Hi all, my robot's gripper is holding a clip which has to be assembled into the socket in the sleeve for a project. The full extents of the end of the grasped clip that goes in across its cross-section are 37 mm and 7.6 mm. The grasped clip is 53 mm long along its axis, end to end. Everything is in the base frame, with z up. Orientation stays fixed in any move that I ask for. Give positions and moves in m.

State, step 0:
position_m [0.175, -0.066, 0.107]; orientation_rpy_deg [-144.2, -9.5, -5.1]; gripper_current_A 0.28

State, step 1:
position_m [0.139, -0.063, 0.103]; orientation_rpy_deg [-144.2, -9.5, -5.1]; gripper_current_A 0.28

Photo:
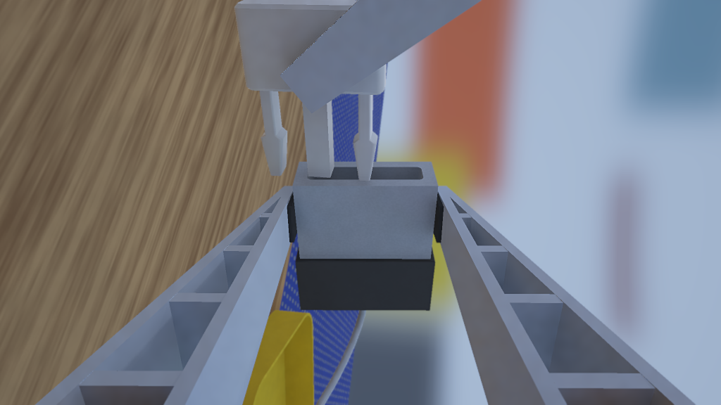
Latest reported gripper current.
0.28 A

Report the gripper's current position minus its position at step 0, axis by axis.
[-0.036, 0.003, -0.004]

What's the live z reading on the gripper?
0.103
